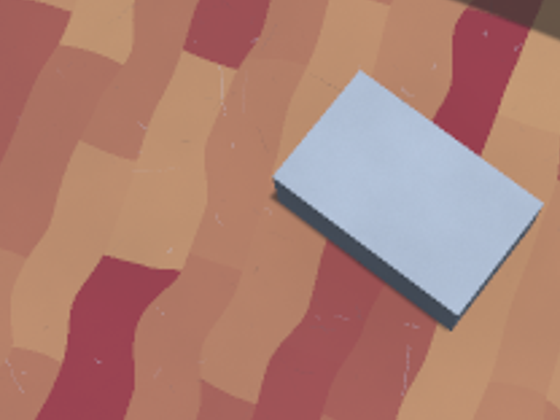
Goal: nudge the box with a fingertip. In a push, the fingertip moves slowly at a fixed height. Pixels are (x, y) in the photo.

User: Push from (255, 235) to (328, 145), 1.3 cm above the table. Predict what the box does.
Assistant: It slides, and turns clockwise by about 30° (seen from above).
